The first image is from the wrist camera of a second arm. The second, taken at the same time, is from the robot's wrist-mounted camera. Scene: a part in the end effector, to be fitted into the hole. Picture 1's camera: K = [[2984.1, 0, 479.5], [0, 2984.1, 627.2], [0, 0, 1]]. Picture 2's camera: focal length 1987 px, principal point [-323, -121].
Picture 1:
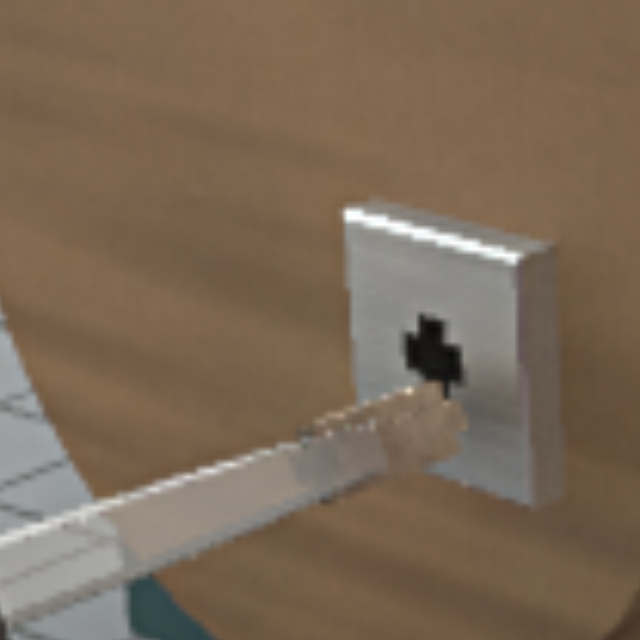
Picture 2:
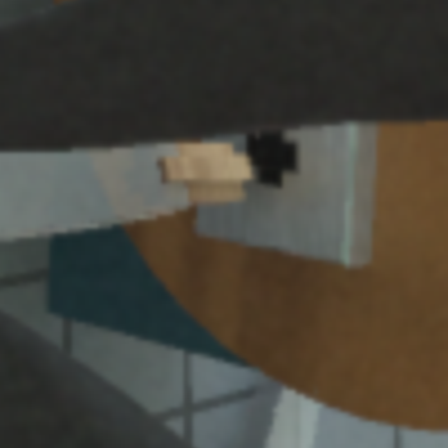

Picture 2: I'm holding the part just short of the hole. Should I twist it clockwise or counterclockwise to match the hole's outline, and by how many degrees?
Clockwise, 22 degrees.

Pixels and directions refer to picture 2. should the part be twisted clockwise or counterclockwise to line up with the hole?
clockwise

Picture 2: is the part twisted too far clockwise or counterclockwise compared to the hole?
counterclockwise

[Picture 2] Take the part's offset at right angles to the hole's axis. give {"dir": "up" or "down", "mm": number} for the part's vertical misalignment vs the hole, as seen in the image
{"dir": "down", "mm": 1.7}

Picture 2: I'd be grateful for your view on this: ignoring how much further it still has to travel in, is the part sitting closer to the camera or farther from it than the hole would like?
farther
